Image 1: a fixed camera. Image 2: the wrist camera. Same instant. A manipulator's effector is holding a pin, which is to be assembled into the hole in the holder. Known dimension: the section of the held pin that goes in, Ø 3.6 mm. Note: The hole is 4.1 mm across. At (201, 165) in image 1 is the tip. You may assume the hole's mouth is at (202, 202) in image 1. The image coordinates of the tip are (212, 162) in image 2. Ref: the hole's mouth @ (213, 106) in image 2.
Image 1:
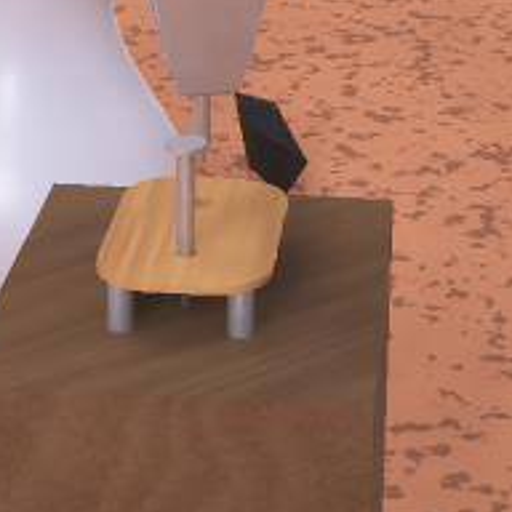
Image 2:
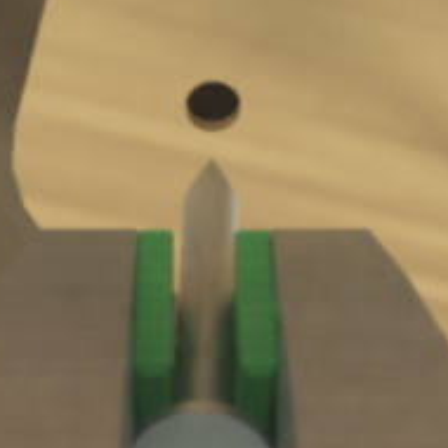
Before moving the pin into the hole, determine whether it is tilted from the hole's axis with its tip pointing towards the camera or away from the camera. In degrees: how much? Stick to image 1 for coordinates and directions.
towards, 1°
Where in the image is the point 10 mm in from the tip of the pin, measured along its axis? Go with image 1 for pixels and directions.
(201, 119)
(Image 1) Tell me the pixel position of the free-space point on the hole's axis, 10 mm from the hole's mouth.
(202, 156)
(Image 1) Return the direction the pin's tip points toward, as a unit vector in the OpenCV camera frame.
[-0.02, 0.96, 0.28]
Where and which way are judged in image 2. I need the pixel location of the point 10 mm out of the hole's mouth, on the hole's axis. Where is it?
(213, 174)
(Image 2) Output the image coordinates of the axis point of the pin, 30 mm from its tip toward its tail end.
(202, 421)
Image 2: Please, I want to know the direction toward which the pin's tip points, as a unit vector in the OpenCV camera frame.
[0.03, -0.60, 0.80]
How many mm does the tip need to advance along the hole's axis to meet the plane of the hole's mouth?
8.0 mm
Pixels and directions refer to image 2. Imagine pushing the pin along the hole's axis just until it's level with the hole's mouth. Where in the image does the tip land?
(211, 108)
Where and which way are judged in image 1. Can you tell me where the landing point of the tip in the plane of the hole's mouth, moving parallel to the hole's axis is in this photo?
(201, 202)
